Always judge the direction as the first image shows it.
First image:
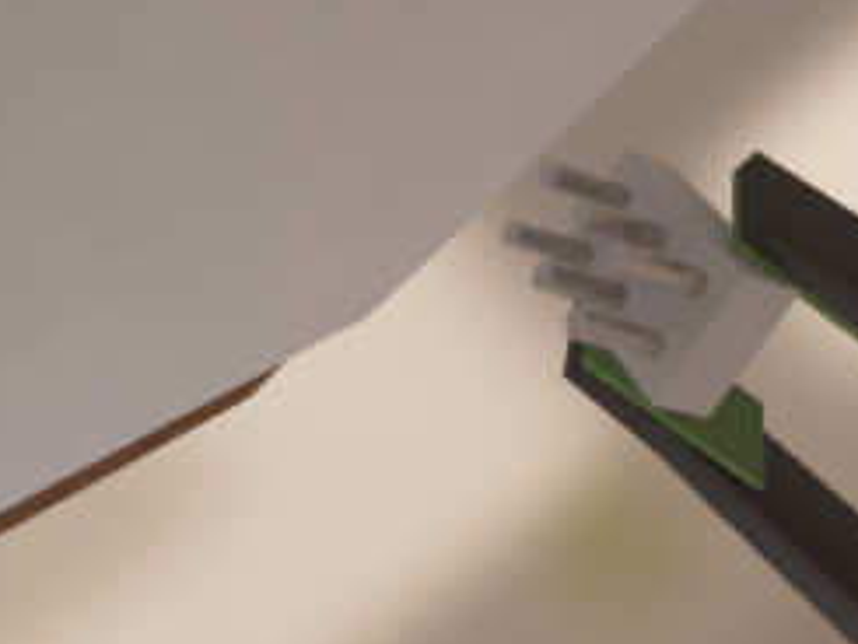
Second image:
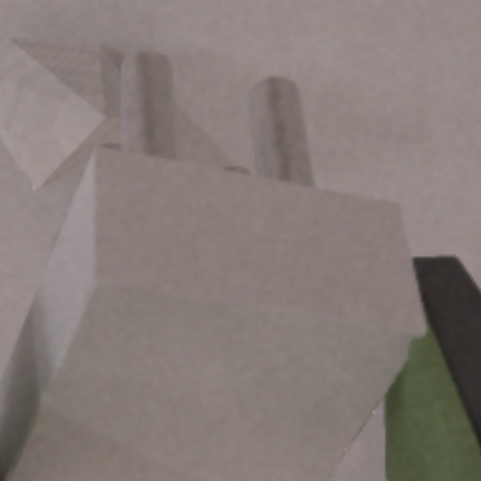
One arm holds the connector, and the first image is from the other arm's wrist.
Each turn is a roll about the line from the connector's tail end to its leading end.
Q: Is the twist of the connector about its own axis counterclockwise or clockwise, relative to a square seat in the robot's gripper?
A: counterclockwise
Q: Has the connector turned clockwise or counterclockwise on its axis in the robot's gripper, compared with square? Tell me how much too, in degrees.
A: 19 degrees counterclockwise
